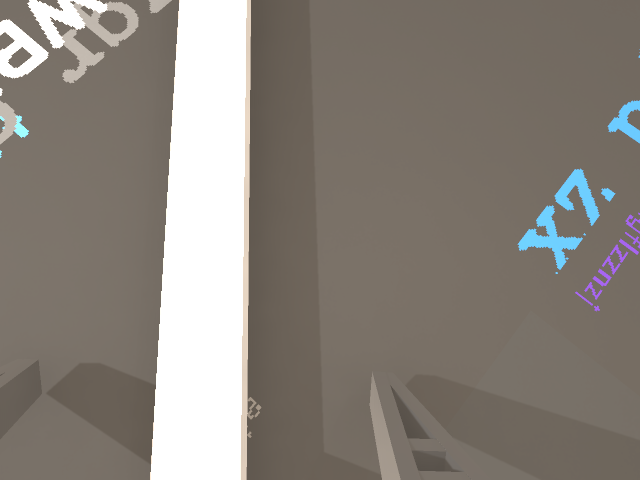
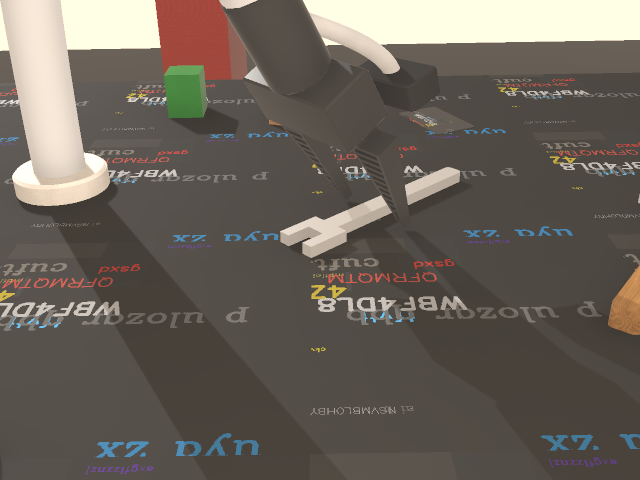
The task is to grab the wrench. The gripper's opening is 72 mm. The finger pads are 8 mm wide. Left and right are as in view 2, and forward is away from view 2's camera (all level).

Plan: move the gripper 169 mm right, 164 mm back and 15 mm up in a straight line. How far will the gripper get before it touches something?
About 27 mm
